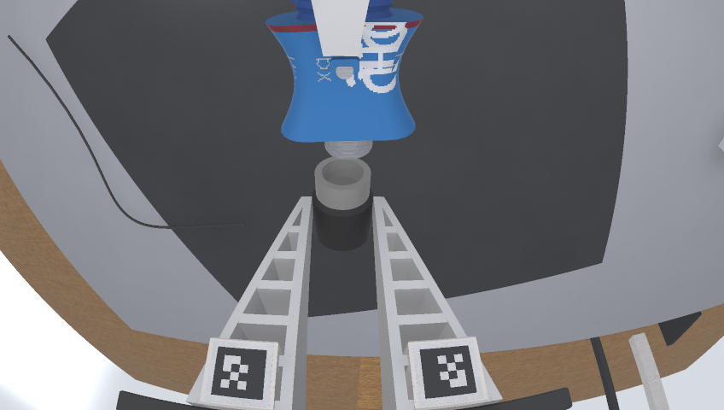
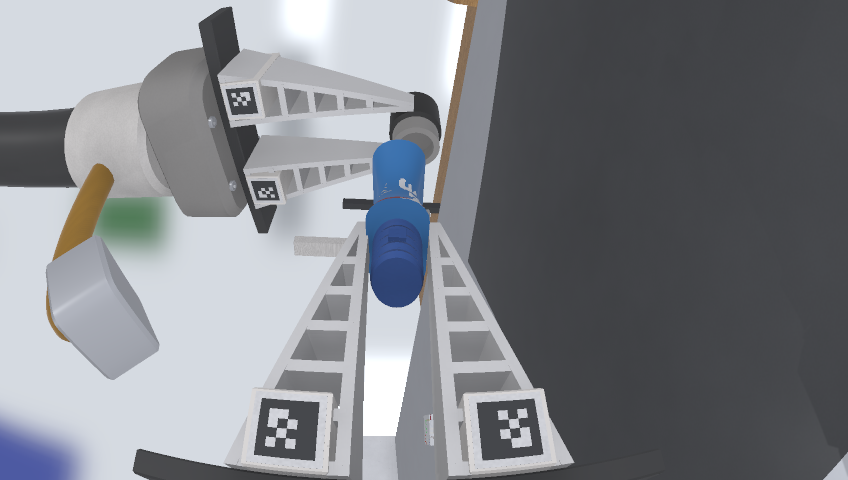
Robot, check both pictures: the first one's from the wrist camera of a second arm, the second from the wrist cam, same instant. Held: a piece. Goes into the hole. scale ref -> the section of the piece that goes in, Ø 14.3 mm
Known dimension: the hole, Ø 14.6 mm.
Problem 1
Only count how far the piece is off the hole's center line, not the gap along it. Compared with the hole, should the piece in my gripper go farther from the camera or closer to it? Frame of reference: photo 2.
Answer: It should go closer to the camera.
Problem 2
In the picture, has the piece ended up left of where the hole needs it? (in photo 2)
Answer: Yes
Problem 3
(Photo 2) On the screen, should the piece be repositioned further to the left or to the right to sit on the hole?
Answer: It should be repositioned further to the right.
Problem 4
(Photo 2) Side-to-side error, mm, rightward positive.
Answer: -6.8 mm
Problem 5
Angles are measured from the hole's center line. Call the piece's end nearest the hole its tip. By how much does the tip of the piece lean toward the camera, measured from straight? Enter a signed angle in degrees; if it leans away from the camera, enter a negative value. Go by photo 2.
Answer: -3°
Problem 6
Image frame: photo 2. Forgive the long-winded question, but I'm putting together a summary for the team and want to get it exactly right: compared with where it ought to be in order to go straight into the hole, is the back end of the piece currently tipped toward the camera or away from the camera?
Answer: Toward
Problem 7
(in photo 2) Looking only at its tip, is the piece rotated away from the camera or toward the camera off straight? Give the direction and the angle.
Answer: Away from the camera, 3°
